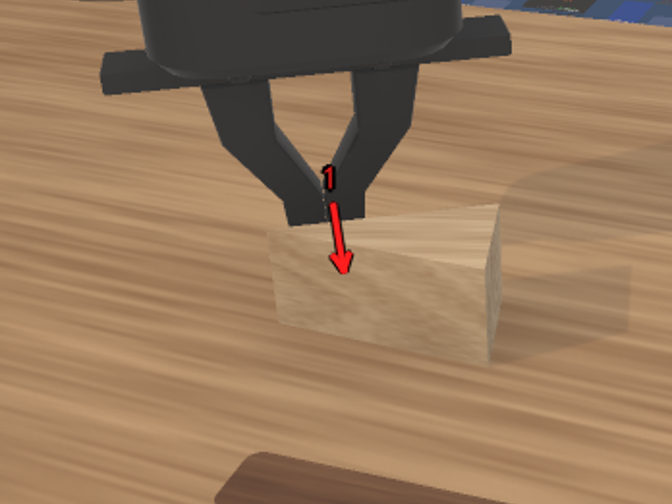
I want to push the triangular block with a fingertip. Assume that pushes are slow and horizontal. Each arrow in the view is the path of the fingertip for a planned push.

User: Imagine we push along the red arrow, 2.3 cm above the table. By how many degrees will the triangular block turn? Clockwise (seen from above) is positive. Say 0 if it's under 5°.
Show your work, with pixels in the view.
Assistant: The push goes from (333, 205) to (343, 270).
In the view, it goes mostly down.
The center of mass is at (418, 281). Projected to the push's height, it's at (416, 248).
The push's line passes left of the center of mass.
Pushing down, left of the center of mass, turns it counterclockwise.
Answer: -44
